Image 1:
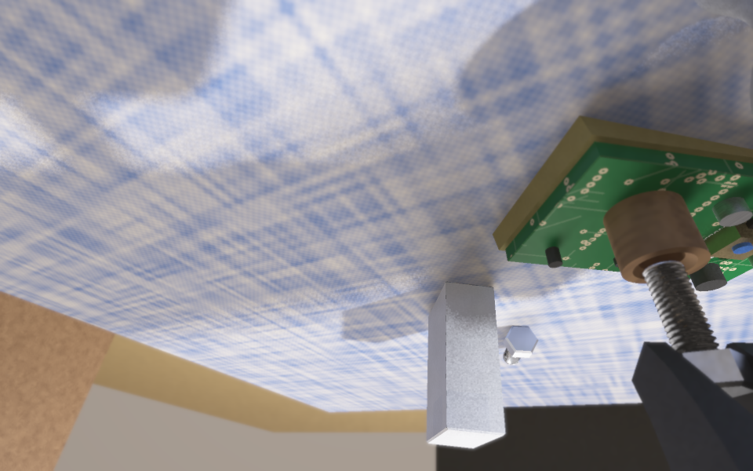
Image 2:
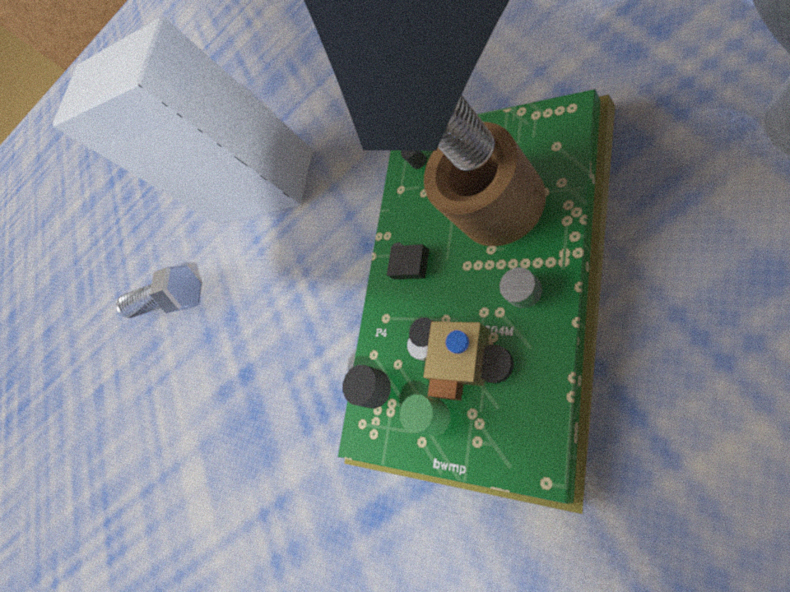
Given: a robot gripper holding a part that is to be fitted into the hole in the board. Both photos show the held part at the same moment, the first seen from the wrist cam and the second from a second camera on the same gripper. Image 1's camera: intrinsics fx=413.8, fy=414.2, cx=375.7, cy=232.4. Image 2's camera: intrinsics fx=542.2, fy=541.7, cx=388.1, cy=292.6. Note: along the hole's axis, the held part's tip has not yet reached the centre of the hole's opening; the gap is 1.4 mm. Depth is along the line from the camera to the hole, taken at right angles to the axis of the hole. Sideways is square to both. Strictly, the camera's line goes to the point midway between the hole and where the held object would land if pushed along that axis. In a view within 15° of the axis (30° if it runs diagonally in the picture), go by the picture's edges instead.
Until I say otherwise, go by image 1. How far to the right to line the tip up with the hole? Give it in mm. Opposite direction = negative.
+0.5
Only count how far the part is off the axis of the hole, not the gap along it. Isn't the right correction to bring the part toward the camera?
No
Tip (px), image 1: (662, 268)
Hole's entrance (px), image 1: (664, 266)
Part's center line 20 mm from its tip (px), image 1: (699, 359)
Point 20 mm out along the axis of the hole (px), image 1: (701, 354)
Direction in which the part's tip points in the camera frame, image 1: [0.01, -0.84, 0.55]
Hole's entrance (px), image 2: (468, 167)
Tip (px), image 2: (473, 150)
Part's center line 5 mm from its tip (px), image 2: (460, 135)
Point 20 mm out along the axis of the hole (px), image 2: (409, 101)
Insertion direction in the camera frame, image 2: [0.54, 0.29, 0.79]
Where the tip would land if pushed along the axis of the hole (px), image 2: (477, 154)
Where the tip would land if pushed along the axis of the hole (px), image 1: (660, 262)
